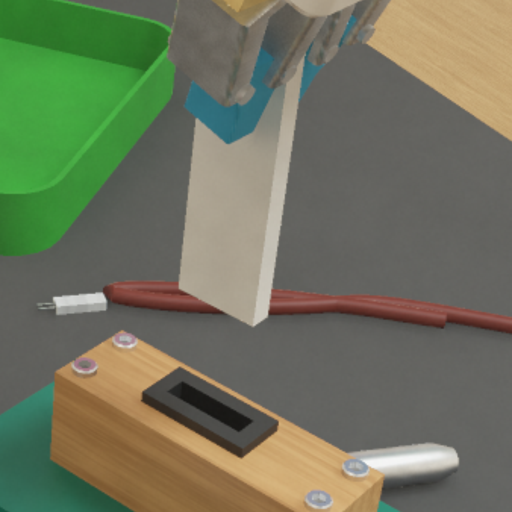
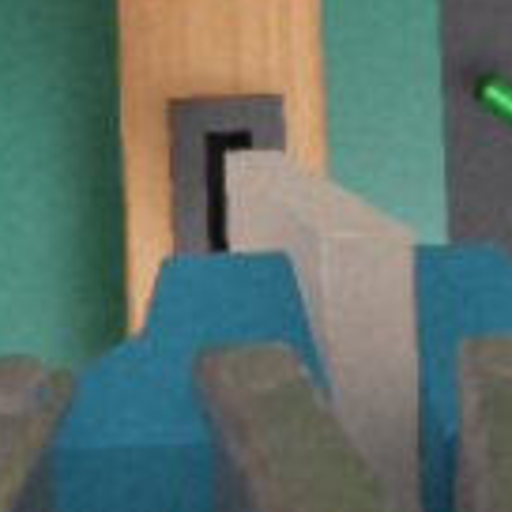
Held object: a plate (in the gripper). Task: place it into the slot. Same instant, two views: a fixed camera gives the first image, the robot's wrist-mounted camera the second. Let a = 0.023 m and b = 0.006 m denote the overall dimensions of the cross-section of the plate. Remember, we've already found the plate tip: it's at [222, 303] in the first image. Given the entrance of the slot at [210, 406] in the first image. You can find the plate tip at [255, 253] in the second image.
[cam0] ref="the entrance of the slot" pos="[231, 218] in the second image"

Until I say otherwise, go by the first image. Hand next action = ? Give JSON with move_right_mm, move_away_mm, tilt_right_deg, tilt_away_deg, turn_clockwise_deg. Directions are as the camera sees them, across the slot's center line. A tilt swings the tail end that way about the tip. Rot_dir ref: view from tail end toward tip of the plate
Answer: {"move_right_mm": 0.2, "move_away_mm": 0.1, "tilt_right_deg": 0, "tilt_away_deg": 0, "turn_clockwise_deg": 0}
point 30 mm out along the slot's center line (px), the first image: [222, 309]
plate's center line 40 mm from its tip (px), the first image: [240, 159]
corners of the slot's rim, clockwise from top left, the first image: [166, 391], [182, 381], [254, 420], [239, 432]
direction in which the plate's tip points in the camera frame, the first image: [-0.09, 0.83, 0.55]
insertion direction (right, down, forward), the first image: [-0.10, 0.83, 0.55]
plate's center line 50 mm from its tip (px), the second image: [323, 344]
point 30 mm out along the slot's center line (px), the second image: [255, 251]
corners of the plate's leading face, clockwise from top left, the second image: [225, 151], [277, 149], [285, 354], [232, 357]
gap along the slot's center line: 32.1 mm
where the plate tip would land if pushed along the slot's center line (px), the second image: [229, 218]
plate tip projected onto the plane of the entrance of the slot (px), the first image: [209, 406]
